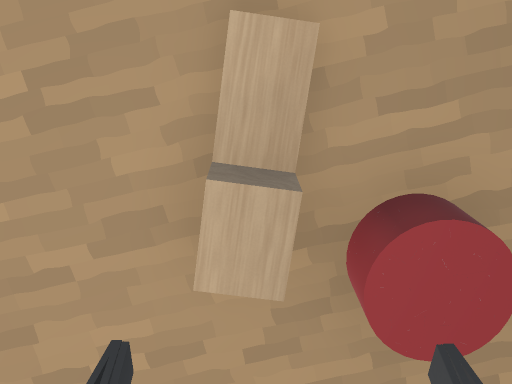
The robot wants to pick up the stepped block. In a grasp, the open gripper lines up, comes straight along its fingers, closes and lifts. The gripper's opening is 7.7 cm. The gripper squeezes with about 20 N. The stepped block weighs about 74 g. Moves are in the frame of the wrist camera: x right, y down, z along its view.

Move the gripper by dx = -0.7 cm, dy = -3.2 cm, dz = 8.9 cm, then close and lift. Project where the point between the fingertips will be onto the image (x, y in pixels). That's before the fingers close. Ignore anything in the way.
[256, 215]

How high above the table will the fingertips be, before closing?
3.7 cm

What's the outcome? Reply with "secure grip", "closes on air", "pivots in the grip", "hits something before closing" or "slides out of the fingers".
secure grip

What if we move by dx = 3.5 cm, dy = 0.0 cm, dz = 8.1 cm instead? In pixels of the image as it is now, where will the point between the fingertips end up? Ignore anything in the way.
[355, 293]
